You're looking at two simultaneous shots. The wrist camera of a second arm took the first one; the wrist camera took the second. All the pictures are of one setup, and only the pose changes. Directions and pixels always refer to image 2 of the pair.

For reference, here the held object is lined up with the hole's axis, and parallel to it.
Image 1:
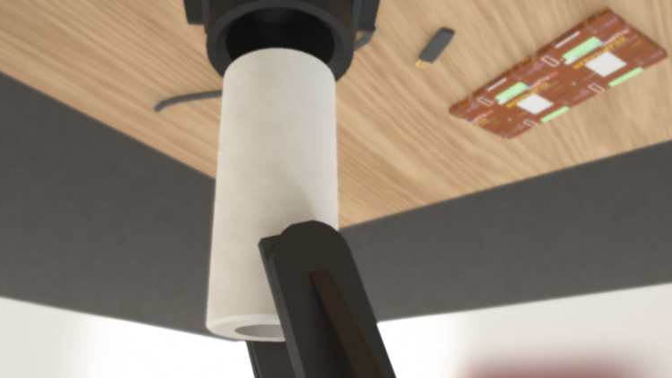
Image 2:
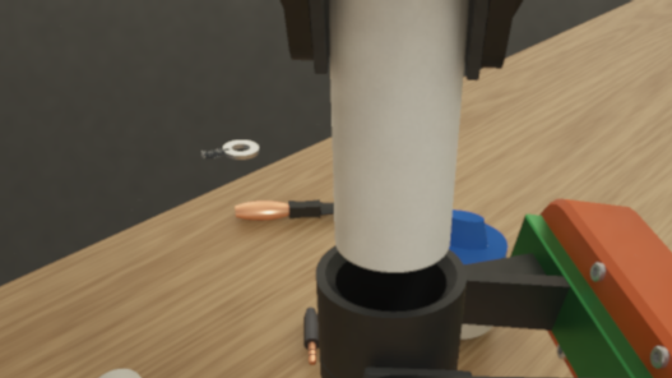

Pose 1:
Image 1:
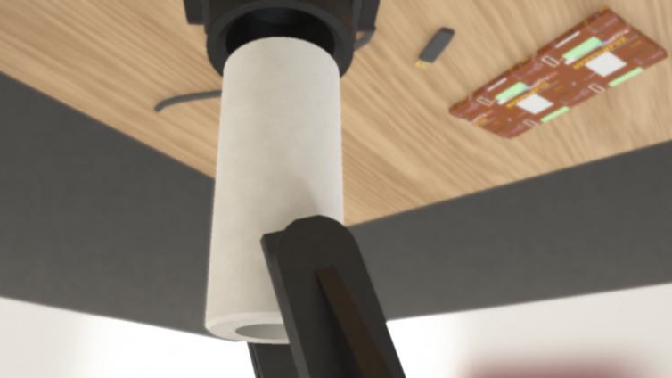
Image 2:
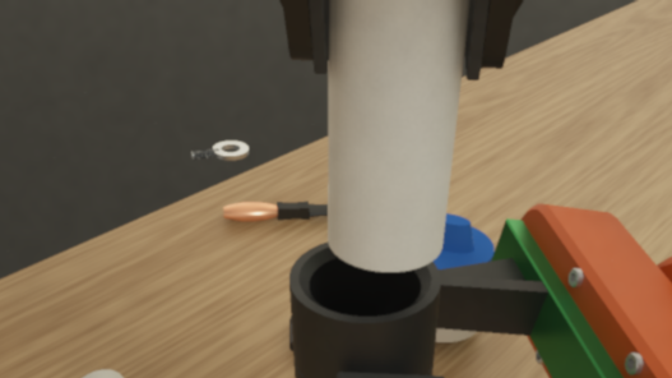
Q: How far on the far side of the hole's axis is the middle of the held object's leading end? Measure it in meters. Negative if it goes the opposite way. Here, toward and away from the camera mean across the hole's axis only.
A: 0.0004

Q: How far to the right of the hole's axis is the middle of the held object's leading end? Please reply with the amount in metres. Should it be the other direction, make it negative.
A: 0.0039

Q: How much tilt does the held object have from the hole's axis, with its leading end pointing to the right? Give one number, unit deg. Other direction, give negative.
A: -1

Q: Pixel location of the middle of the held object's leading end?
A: (385, 239)

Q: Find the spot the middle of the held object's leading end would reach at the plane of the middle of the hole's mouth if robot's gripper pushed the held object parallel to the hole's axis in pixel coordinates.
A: (384, 276)

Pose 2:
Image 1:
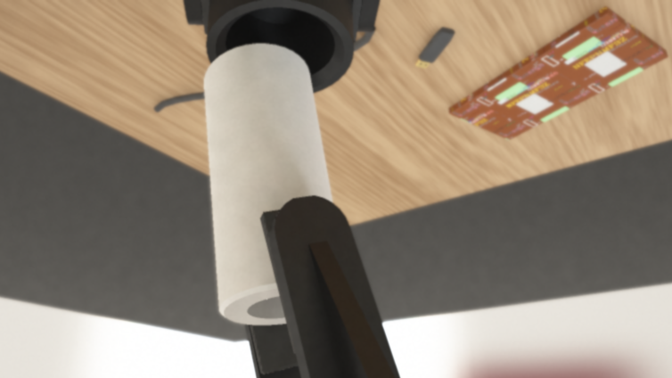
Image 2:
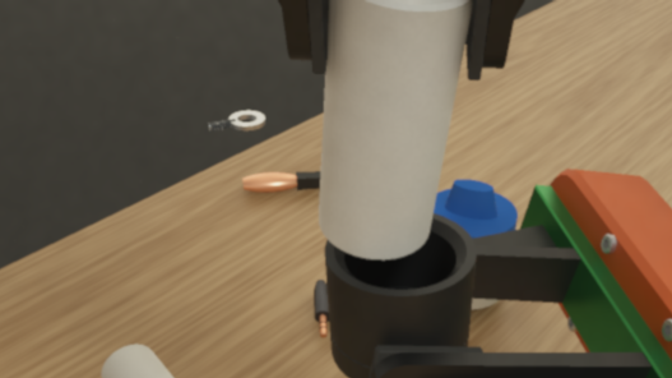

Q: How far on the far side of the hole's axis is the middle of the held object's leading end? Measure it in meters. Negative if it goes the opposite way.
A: 0.0039

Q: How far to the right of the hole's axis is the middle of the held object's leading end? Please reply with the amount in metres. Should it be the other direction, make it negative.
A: -0.0054

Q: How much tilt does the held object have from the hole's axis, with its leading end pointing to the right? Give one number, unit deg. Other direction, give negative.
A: -6

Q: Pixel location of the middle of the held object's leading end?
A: (374, 221)

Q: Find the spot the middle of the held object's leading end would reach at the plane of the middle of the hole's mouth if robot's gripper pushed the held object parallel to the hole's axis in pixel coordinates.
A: (374, 238)

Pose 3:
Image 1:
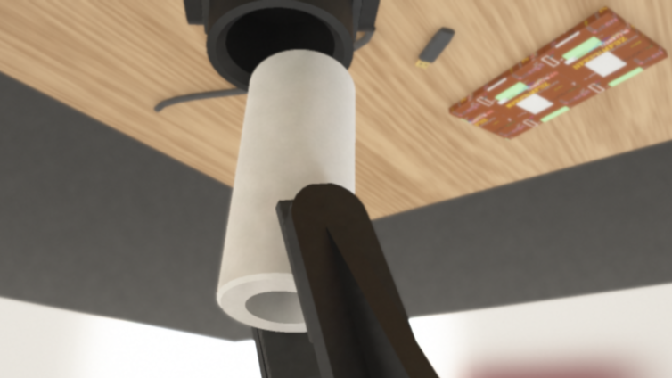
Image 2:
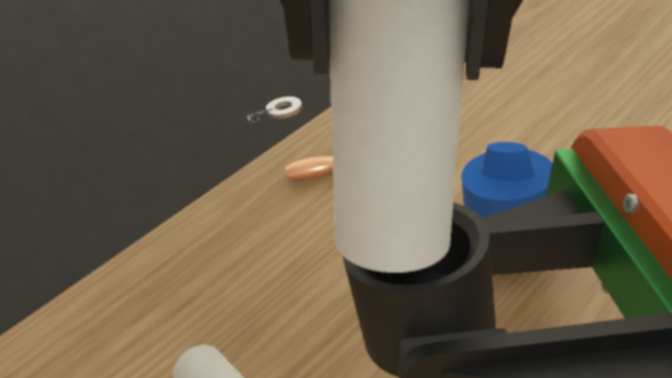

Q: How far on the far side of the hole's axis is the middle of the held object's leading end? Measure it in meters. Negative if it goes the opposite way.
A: -0.0055

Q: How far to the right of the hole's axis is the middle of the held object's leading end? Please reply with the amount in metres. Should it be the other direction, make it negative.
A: -0.0046

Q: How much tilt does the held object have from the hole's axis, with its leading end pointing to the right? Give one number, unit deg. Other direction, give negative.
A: -11

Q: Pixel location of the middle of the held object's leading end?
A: (392, 239)

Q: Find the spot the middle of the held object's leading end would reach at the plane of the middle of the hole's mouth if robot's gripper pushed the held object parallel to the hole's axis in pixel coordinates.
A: (396, 261)

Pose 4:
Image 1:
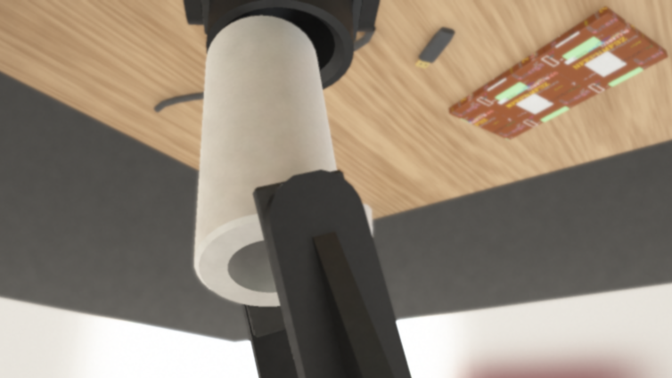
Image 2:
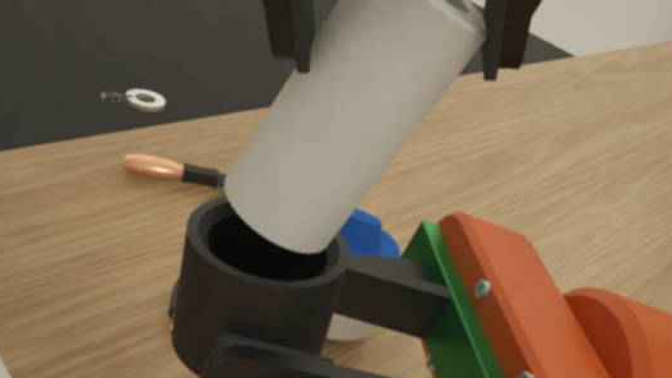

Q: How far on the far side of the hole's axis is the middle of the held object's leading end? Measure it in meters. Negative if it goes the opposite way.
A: 0.0039

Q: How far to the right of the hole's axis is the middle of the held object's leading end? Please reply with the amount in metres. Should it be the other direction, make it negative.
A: 0.0003

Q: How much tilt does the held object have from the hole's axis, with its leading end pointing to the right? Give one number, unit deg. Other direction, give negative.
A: -19

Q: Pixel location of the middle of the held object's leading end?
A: (278, 209)

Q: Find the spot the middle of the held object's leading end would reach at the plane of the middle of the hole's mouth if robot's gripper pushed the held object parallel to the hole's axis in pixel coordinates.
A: (274, 228)
